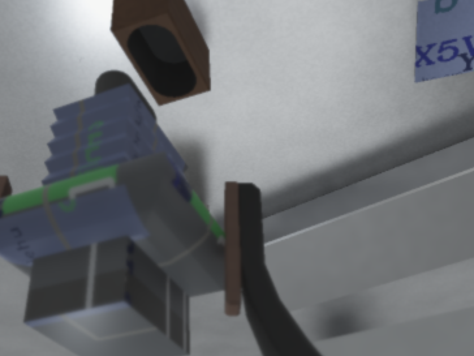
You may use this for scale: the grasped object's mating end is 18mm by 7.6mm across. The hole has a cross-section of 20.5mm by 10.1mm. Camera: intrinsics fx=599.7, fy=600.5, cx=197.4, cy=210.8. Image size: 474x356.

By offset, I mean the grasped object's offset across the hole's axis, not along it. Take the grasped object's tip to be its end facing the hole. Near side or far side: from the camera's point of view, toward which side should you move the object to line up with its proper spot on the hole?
Near side
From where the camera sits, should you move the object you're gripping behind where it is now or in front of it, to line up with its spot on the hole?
In front
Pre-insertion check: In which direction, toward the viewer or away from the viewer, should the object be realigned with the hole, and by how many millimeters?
Toward the viewer, 4.5 mm
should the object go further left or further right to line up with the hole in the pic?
further right
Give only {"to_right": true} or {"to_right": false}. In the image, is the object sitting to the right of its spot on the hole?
{"to_right": false}
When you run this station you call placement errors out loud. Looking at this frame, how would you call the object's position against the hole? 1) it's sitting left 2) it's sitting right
1
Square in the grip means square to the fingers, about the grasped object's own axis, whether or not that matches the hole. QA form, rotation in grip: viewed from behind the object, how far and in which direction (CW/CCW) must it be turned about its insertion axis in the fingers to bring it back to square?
24° CW
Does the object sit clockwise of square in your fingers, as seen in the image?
No
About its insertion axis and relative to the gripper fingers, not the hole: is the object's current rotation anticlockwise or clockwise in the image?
anticlockwise
